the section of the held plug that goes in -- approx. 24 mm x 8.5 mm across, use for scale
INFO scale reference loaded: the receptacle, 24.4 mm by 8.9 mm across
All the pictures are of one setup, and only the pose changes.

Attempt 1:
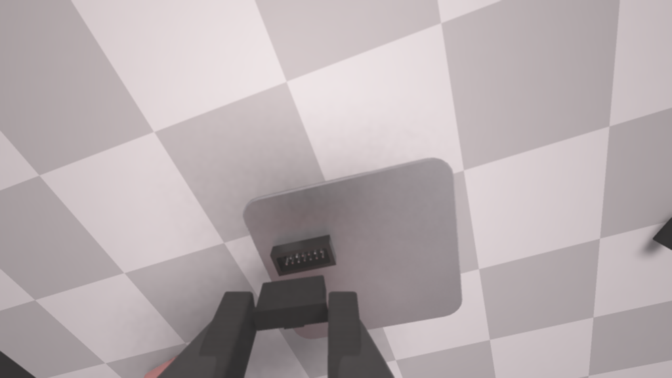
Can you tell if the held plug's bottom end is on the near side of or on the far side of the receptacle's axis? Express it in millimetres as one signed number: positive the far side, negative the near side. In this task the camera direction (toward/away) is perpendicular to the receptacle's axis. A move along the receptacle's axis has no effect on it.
-4.7

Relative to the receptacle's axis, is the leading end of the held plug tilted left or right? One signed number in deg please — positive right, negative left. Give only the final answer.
-1

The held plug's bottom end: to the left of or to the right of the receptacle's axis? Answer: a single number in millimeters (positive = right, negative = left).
-1.9
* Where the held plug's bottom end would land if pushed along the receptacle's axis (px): (300,251)
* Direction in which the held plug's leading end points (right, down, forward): [-0.04, -0.39, 0.92]

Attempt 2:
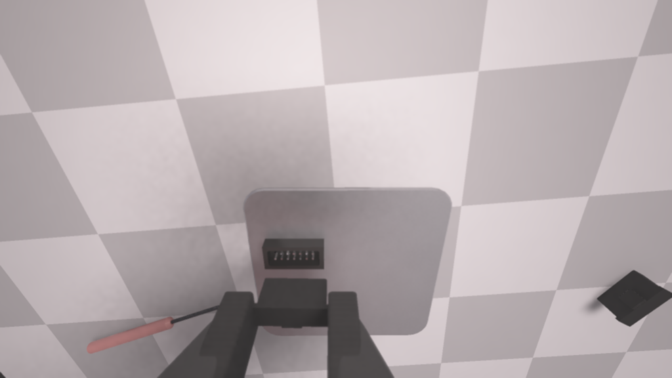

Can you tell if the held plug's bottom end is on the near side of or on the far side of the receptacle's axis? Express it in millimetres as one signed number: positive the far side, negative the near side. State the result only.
-6.1

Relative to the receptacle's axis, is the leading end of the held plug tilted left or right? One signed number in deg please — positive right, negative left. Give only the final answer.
+1

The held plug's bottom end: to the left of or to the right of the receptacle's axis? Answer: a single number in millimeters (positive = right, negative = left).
+3.1
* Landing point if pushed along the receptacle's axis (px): (301,249)
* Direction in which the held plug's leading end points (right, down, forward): [0.01, -0.43, 0.90]
